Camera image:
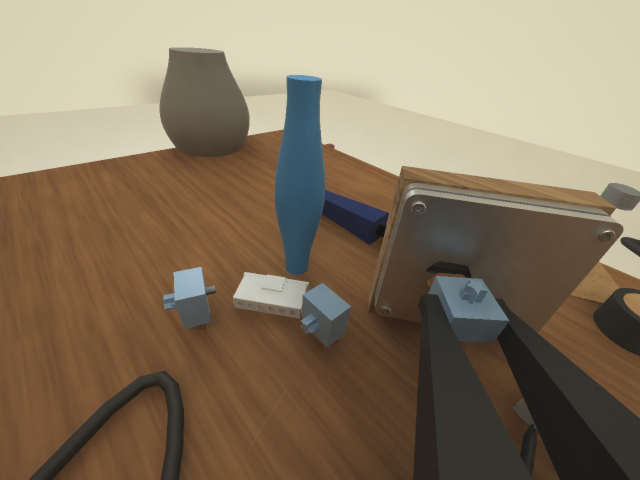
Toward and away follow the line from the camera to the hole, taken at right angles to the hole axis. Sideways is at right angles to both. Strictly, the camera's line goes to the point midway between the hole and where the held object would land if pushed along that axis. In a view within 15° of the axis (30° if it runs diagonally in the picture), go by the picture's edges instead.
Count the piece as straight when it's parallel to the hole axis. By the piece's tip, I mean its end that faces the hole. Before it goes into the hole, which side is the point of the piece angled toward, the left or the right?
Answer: It's angled toward the left.
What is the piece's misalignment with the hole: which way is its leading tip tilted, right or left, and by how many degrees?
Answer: Left, 8 degrees
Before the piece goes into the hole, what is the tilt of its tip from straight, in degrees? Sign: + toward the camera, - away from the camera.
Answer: +5°
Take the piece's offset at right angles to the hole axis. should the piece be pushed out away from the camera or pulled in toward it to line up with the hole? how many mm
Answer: pulled in toward the camera, 1.4 mm
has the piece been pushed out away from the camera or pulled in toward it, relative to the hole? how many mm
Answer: pushed out away from the camera, 1.4 mm
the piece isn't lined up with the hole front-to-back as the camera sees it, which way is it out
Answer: back, away from the camera
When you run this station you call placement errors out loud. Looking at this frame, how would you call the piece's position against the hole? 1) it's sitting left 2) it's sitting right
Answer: 1
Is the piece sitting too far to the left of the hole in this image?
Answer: Yes
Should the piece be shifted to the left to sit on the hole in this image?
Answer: No
